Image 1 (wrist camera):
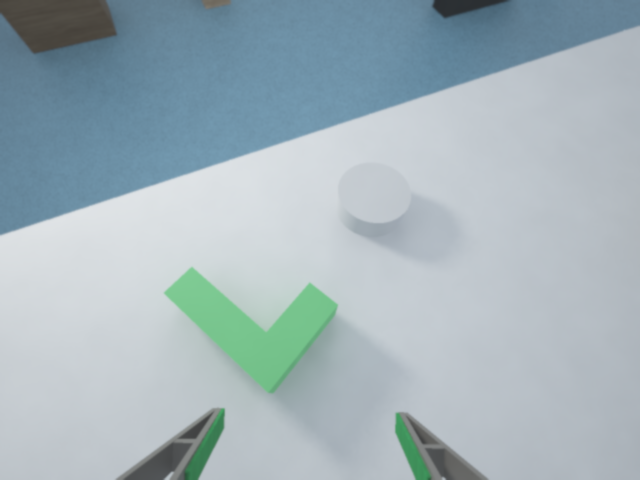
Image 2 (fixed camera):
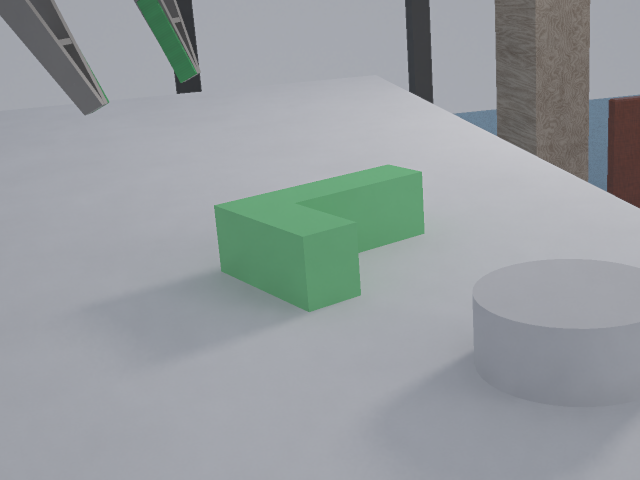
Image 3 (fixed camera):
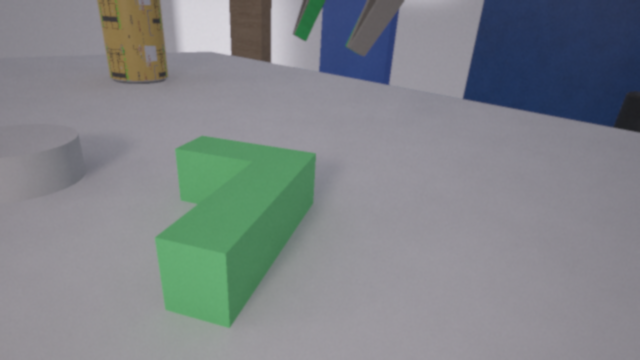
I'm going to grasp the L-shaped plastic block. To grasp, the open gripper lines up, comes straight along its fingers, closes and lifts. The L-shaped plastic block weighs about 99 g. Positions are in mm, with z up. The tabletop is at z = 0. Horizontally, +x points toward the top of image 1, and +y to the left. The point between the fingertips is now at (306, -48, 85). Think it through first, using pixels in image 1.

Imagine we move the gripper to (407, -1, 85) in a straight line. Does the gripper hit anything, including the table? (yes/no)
Path of the gripper's tip: (310, 420) to (232, 218)
Height above the table: 85 mm to 85 mm
Nothing is in the way.
Answer: no
